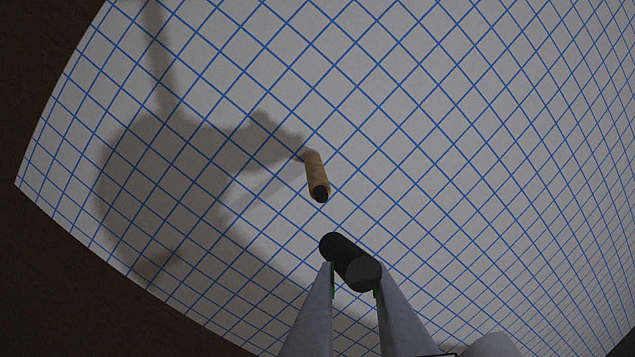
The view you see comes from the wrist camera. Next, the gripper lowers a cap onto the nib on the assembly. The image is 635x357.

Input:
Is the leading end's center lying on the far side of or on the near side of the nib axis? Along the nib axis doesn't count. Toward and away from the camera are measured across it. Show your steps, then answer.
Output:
Leading end at (332, 245), nib at (322, 201)
Gap along the axis ≈ 47.5 mm
Pushed straight on, it lands at (322, 204)
Its miss has a component of 3.3 px to the far side
Scale that way ≈ 1.49 px/mm
Offset = 3.3 / 1.49 = 2.2 mm
Answer: Far side
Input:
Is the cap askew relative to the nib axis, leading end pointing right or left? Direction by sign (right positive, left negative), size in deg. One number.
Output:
-11
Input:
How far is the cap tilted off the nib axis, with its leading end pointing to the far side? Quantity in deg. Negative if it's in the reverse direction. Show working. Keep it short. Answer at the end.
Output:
Leading end at (332, 245)
30 mm back along its center line: (351, 262)
If it were straight, that would be at (342, 283)
The difference has a component of 15.6 px to the near side
At about 1.91 px/mm, that's 15.6 / 1.91 = 8.2 mm
Its tail end leans asin(8.2 / 30) = 16° that way, so its leading end points to the far side
Answer: 16
